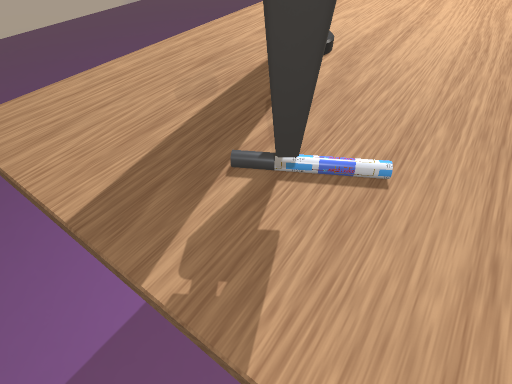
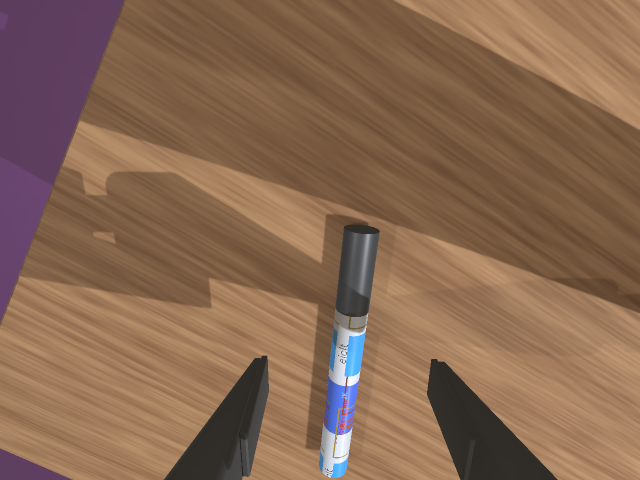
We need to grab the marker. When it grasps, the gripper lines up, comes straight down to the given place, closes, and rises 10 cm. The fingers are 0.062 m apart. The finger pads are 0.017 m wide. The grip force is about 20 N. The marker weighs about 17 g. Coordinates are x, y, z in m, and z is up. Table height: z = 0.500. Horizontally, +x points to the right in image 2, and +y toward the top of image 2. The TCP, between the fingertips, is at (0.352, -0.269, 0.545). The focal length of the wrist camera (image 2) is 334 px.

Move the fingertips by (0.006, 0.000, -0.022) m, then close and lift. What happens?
The fingers miss it, and close on air.
